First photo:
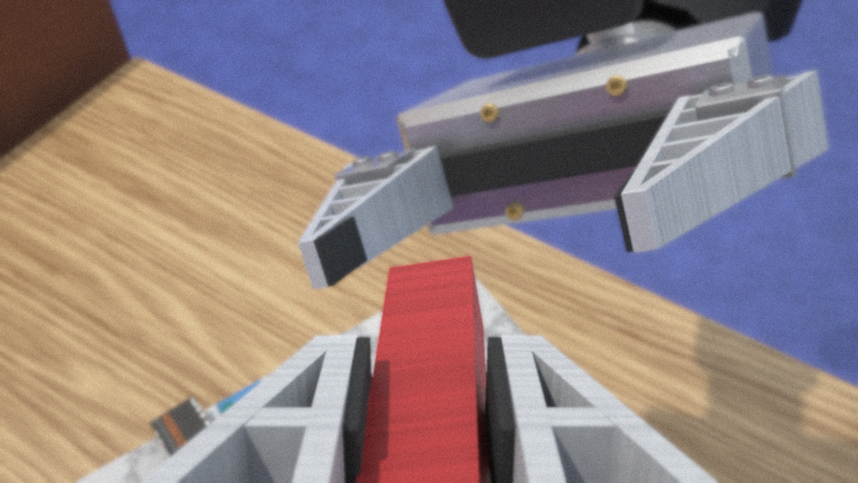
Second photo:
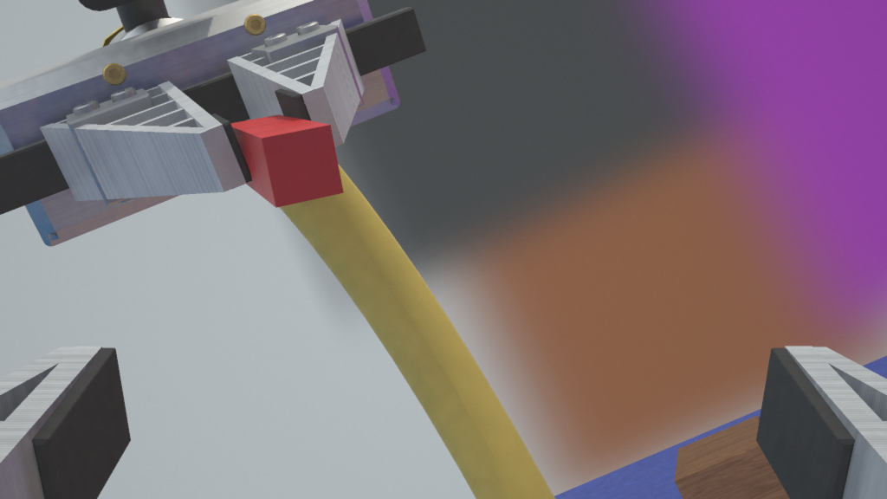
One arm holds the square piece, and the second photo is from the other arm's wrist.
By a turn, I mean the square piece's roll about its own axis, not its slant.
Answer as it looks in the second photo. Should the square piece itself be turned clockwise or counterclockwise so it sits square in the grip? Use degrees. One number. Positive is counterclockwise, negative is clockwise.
10.2
